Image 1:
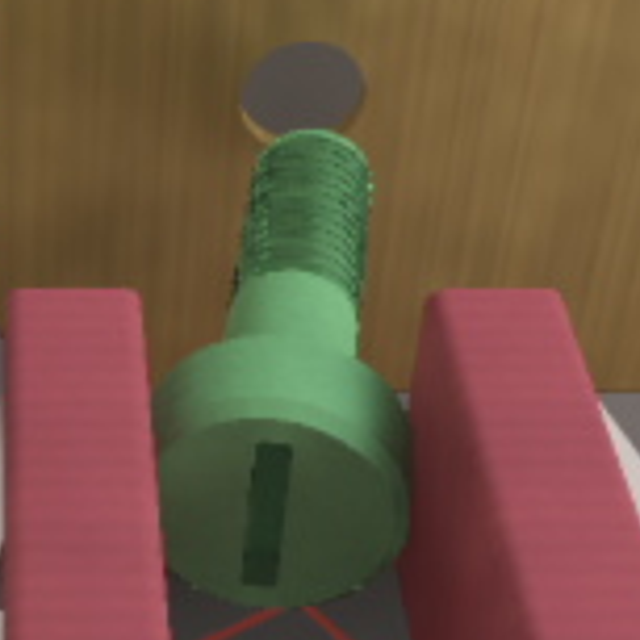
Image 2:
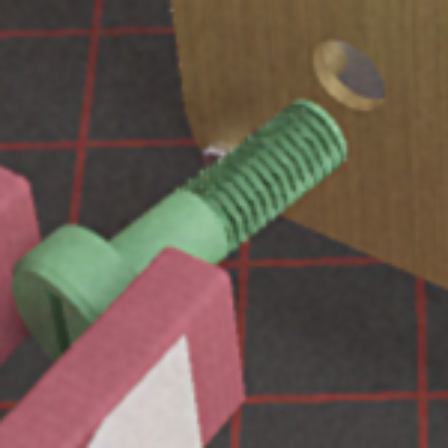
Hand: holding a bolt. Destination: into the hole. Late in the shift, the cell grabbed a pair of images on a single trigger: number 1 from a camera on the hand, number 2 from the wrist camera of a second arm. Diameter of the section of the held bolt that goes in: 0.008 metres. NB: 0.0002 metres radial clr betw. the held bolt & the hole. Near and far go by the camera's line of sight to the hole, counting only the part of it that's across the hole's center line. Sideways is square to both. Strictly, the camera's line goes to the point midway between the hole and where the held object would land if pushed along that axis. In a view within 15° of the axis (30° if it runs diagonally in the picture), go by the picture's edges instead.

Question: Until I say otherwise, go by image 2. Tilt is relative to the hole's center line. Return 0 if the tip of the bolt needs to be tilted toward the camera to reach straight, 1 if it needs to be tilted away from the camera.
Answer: 1
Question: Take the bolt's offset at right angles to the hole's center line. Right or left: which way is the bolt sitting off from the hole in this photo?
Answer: right
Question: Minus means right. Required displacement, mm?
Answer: 1.6 mm
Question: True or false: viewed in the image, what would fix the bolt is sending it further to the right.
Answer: False
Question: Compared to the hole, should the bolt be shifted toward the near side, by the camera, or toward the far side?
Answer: Toward the near side, 2.3 mm.
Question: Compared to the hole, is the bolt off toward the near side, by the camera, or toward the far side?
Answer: Toward the far side, 2.3 mm.
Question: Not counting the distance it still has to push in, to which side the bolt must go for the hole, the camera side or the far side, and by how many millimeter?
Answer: To the camera side, 2.3 mm.
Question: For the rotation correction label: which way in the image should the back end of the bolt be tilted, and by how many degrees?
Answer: Right, 8.5°
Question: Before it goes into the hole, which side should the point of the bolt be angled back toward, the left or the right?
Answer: It should be angled back toward the left.
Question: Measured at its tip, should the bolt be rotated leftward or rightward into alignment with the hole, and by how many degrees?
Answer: Leftward, 8.5°
